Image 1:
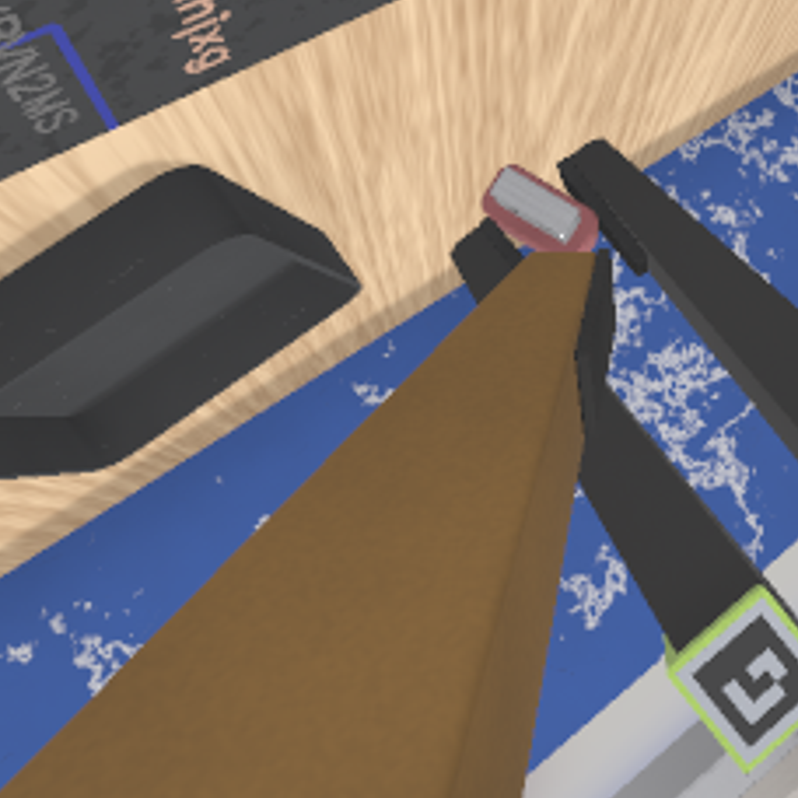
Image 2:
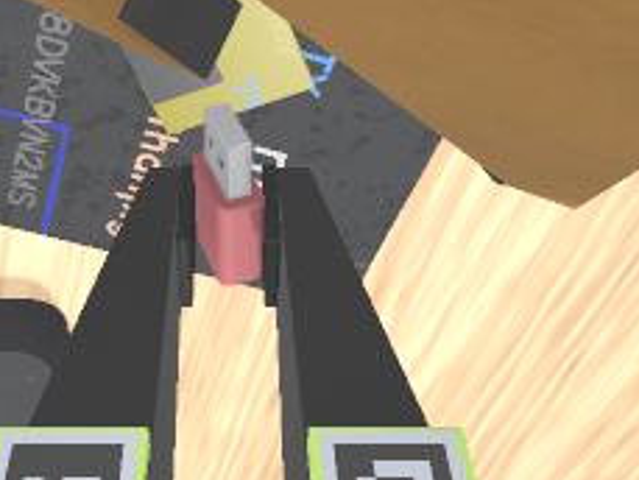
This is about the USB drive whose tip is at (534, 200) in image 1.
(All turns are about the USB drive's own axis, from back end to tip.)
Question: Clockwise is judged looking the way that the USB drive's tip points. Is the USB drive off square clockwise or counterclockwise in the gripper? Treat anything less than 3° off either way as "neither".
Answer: clockwise
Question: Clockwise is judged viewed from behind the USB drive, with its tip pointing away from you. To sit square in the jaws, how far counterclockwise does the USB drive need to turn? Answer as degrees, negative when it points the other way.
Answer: 20
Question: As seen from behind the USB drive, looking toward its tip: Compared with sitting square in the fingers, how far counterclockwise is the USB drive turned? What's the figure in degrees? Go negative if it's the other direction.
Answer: -20
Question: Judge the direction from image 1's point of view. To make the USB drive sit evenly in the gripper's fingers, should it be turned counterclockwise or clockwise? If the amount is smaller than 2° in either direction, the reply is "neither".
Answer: clockwise
